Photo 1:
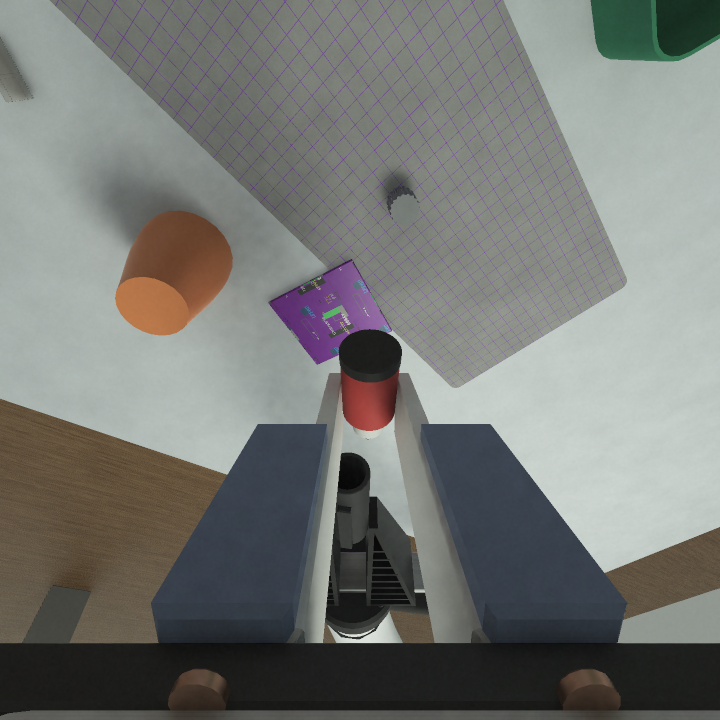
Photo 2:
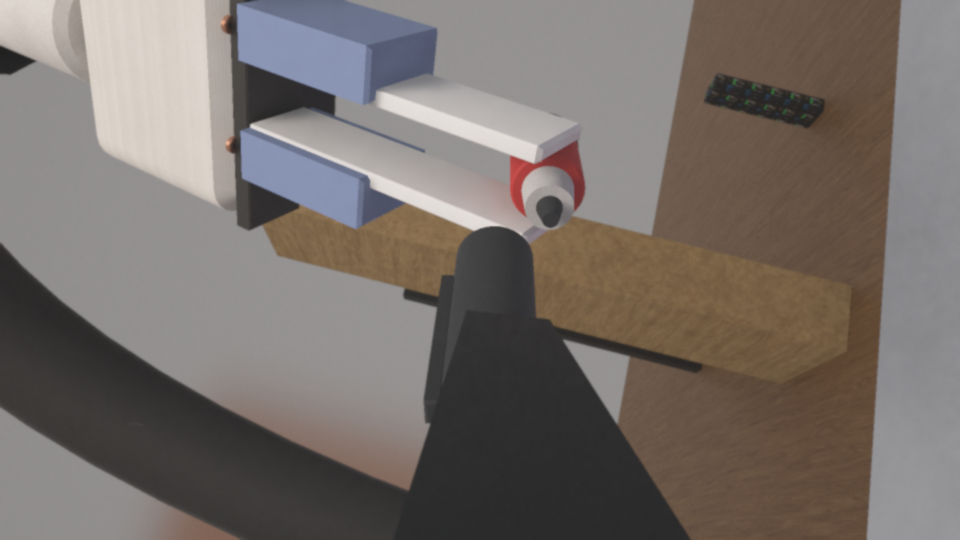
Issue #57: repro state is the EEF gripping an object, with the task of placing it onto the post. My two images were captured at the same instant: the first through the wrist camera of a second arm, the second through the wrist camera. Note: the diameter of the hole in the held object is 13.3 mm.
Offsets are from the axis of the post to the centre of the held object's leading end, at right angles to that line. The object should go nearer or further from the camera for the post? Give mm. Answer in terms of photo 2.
Nearer, 5.3 mm.
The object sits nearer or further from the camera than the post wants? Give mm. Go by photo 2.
Further, 5.3 mm.
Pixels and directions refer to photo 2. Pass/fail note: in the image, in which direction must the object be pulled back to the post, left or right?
Right
